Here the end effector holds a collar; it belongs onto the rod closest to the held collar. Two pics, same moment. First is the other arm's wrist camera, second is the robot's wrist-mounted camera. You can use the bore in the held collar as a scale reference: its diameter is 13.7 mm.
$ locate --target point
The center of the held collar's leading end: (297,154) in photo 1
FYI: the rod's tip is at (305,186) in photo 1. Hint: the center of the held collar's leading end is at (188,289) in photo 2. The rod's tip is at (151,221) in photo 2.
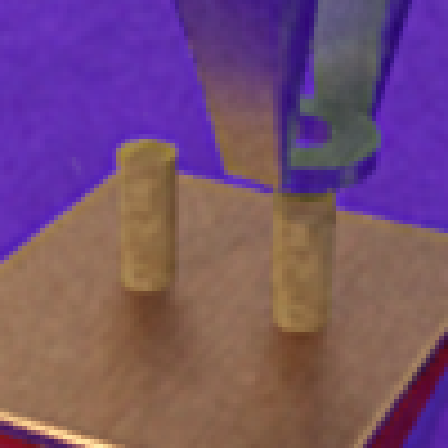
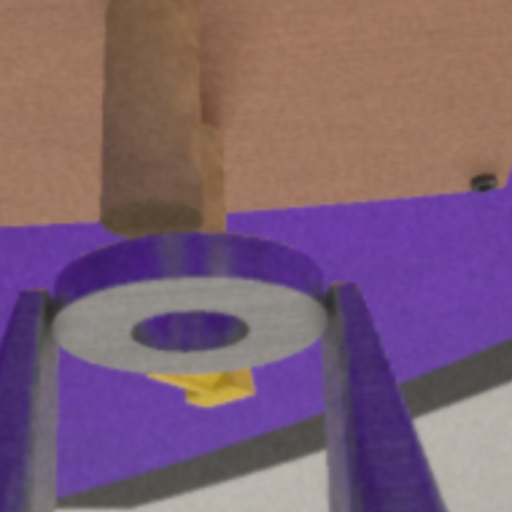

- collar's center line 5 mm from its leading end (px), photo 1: (299,131)
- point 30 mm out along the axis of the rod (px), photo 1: (310,47)
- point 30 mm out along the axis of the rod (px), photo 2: (151,469)
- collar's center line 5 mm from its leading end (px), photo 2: (189,329)
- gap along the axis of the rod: 9.0 mm
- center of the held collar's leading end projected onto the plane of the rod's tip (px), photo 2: (187,219)
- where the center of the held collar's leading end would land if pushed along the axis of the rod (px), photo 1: (296,195)
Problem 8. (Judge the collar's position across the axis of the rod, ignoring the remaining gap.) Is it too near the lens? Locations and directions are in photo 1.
Yes
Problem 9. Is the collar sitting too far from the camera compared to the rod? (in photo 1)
No
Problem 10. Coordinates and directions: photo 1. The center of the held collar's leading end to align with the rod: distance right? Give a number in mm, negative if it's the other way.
1.7
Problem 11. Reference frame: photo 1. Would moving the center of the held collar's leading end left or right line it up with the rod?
right
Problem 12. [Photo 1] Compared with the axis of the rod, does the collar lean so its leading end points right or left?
left
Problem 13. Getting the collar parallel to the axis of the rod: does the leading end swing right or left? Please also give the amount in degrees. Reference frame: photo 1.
3° right
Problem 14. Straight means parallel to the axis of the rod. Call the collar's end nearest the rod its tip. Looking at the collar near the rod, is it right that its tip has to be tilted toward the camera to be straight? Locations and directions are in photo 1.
Yes
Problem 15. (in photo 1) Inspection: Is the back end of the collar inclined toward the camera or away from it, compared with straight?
The back end is inclined 3° toward the camera.
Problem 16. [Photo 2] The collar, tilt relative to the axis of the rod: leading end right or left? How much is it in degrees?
1° left
